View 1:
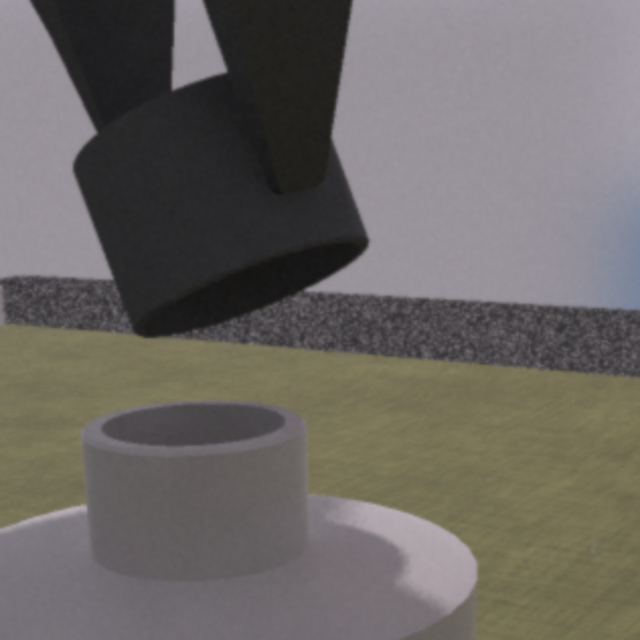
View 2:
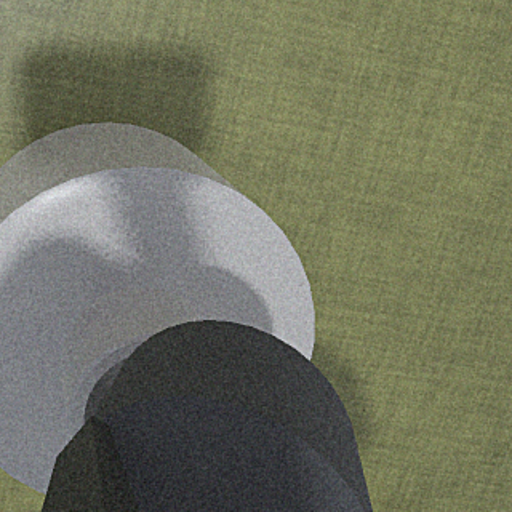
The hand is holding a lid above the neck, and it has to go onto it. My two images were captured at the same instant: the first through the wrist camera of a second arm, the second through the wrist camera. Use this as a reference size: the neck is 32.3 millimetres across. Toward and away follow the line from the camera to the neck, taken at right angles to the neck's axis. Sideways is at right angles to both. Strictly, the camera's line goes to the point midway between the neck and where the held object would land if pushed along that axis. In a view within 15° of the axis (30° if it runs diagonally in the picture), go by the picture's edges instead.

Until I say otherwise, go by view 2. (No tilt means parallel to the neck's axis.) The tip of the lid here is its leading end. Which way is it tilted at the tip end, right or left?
right
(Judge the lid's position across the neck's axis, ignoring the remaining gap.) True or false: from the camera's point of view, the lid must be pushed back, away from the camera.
True
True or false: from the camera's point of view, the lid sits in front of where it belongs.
True
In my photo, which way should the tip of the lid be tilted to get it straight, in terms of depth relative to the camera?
Toward the camera
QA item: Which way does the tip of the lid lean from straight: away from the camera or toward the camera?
The tip leans 18° away from the camera.
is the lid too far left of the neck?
no
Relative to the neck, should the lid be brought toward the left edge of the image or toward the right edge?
It should be brought toward the left edge.
